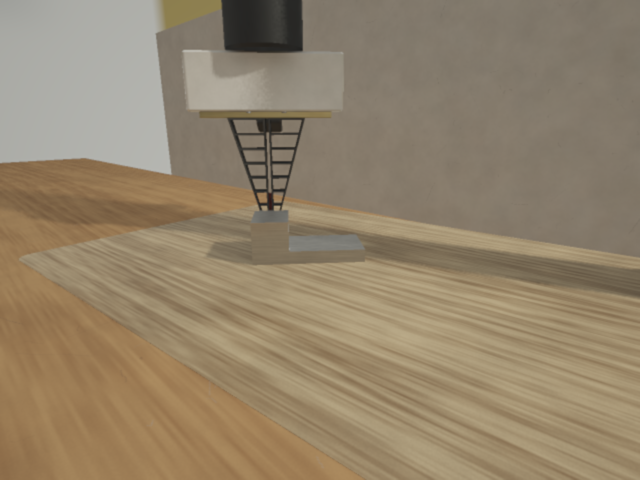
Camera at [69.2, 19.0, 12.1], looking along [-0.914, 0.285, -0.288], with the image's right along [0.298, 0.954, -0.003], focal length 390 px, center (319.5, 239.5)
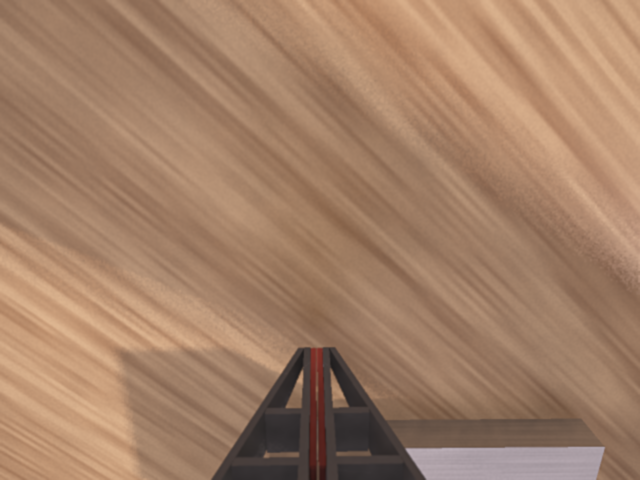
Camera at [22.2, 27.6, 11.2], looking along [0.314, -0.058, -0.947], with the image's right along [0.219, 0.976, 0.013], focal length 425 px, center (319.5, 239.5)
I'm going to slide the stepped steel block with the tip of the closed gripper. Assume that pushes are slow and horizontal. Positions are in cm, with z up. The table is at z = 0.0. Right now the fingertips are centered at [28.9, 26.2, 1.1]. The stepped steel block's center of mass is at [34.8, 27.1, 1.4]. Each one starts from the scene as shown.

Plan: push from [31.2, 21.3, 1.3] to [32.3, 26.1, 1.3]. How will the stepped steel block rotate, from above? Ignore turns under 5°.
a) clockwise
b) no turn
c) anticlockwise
a

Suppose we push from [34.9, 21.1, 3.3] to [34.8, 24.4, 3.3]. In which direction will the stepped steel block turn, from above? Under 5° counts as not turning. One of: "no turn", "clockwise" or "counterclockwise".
no turn

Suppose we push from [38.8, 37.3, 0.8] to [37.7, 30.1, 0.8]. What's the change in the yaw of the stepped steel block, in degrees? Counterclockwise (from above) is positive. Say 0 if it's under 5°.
-10

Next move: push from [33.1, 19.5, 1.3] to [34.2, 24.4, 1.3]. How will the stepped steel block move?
It slides along with almost no turn.

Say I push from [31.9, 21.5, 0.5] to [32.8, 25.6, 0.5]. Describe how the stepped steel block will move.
It slides, and turns clockwise by about 10° (seen from above).

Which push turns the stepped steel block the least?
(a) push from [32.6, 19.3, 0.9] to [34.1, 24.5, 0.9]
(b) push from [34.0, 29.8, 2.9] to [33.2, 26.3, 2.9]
(a)
